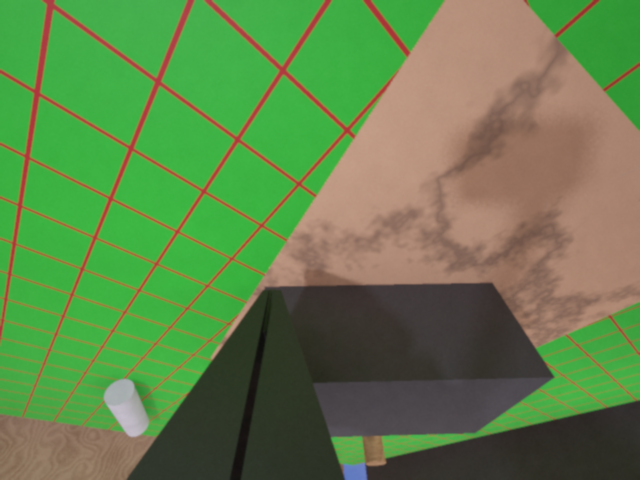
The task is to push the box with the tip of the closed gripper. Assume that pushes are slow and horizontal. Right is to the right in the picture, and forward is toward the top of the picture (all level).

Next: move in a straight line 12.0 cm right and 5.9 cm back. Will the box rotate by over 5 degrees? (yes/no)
yes

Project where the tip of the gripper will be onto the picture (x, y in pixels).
(455, 345)

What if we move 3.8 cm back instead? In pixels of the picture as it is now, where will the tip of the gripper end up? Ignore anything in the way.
(280, 333)

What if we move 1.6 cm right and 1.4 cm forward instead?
(301, 280)

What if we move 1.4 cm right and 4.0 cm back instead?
(302, 335)

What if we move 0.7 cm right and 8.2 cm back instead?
(295, 364)
